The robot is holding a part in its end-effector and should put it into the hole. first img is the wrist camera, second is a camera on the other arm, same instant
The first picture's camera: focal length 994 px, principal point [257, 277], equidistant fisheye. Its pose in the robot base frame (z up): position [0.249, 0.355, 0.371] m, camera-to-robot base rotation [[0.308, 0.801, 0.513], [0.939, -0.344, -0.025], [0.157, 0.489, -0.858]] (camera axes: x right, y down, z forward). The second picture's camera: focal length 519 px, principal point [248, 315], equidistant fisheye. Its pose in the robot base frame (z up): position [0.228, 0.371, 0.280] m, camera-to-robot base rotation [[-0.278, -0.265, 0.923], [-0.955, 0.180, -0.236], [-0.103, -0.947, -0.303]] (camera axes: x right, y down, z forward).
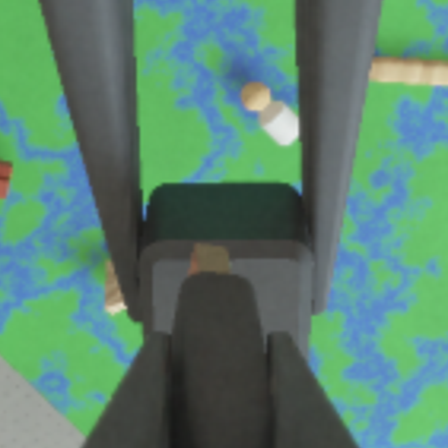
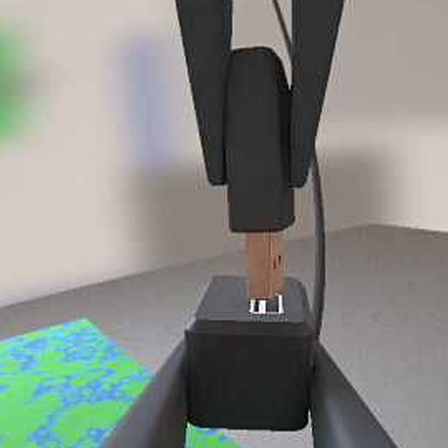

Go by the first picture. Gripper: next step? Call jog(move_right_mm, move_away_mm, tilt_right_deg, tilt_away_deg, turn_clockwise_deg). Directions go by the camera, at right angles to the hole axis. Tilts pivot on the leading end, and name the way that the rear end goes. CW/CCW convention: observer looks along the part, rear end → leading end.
jog(0.3, 11.2, -3, -3, -11)
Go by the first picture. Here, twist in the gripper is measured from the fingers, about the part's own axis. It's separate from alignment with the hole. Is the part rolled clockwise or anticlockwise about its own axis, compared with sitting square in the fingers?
Clockwise
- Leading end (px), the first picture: [203, 281]
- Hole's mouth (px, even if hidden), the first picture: [204, 329]
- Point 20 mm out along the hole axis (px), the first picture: [203, 411]
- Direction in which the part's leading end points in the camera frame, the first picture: [-0.09, -0.54, 0.84]
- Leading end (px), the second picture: [266, 292]
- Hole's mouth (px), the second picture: [266, 303]
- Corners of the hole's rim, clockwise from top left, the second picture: [255, 294], [278, 295], [279, 313], [253, 312]
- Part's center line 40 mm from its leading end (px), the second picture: [258, 74]
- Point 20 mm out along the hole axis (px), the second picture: [269, 207]
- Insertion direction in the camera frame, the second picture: [-0.02, 0.95, 0.31]
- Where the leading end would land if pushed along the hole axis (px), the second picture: [265, 320]
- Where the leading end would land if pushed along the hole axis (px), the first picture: [203, 262]
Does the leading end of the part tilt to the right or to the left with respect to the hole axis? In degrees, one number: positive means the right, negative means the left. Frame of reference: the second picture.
3
